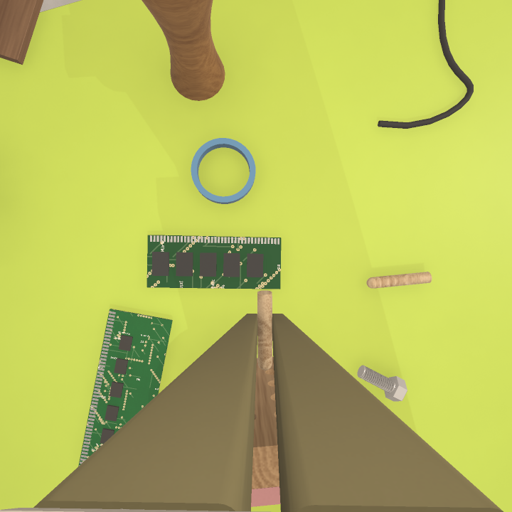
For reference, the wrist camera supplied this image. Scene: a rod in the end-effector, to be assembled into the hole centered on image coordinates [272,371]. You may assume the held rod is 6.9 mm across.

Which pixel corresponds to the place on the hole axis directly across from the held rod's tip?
x=272, y=364

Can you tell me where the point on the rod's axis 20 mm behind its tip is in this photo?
x=264, y=330

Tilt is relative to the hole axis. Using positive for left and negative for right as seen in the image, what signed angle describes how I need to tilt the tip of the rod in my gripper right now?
-3.0°

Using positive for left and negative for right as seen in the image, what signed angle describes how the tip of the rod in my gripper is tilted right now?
3.0°

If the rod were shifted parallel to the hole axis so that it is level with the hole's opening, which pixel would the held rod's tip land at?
x=265, y=376

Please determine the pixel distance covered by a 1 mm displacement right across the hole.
2.0

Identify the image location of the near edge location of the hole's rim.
x=273, y=374

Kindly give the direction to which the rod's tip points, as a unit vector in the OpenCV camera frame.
[0.01, 0.99, 0.17]

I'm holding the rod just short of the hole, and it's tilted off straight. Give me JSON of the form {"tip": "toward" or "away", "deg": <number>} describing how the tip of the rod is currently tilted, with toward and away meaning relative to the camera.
{"tip": "away", "deg": 9.5}

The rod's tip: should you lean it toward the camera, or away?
toward

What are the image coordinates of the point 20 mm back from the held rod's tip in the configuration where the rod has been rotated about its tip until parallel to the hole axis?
x=262, y=328

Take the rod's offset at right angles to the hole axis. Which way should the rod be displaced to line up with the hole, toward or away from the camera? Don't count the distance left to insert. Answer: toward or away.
away

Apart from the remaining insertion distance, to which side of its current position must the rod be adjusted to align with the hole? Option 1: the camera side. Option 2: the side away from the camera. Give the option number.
2
